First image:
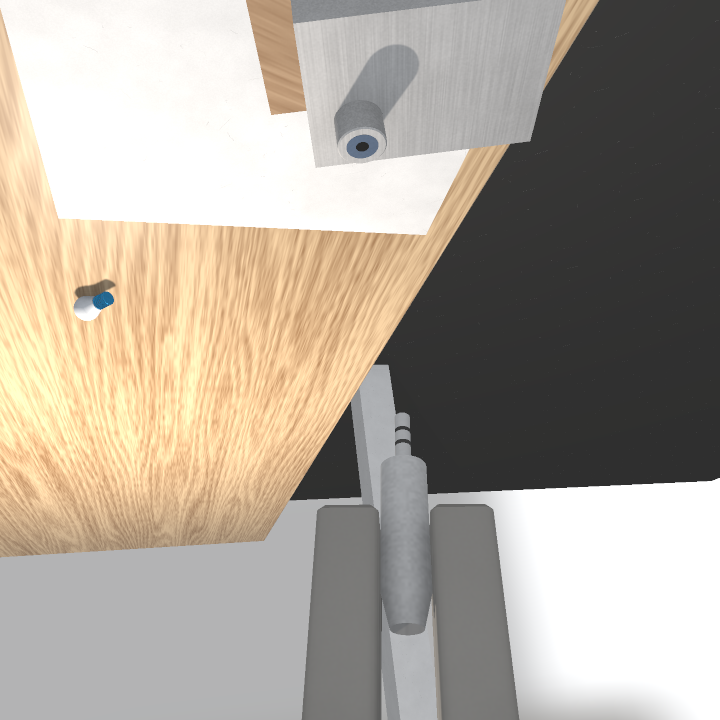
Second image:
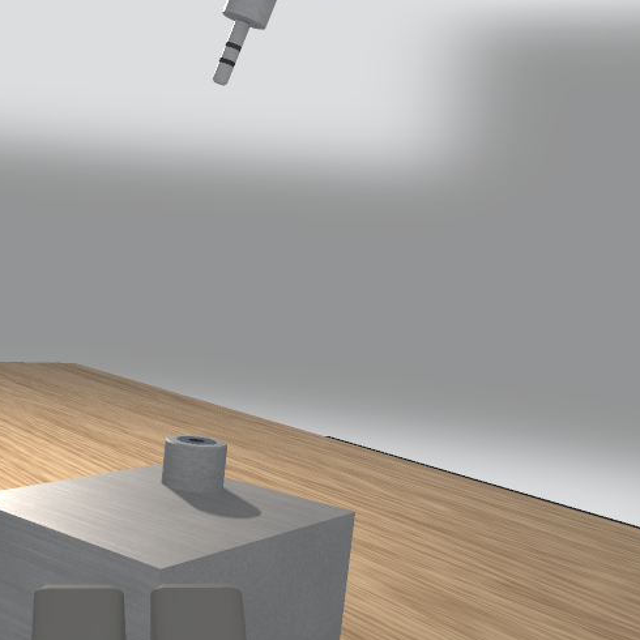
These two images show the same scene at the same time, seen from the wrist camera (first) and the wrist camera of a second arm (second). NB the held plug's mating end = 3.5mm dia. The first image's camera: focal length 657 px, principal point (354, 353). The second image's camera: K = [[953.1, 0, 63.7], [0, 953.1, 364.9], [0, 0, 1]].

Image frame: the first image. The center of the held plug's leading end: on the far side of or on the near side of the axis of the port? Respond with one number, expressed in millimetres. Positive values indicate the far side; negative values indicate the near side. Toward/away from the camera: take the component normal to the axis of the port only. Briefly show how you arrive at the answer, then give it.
The first image: tip at (402, 415), port at (362, 146)
The second image: tip at (218, 83), port at (196, 440)
Let g be the gap along the axis, d the offset away from the first image's camera, and s the offset to the right in the first image
s ≈ -0.3 mm
In the first image it looks 60.4 mm out along the axis: 0.73 g + 0.69 d = 60.4
In the second image it looks -2.9 mm across the axis (right is positive): -0.85 d - 0.53 s = -2.9
Solving: g = 79.3 mm, d = 3.6 mm
Final answer: 3.6
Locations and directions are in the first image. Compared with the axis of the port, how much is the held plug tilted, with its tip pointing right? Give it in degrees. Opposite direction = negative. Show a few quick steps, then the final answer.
Tip at (402, 415)
30 mm back along its center line: (405, 535)
If it were straight, that would be at (422, 547)
The difference has a component of 14.8 px left
At about 4.83 px/mm, that's 14.8 / 4.83 = 3.1 mm
Its rear end leans asin(3.1 / 30) = 6° that way, so its tip points right
Final answer: 6
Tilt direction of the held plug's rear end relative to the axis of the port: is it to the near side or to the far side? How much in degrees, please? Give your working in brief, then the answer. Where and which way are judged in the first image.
If it were straight, the held plug would be seen about 70° from end-on
It's seen about 54° from end-on
Its rear end leans 70 - 54 = 16° to the near side, so its tip points to the far side
Final answer: near side, 16°
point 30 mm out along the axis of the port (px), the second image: (209, 309)
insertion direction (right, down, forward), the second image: [-0.08, 0.99, 0.12]
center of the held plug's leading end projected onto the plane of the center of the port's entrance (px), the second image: (184, 437)
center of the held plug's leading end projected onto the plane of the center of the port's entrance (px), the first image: (362, 155)
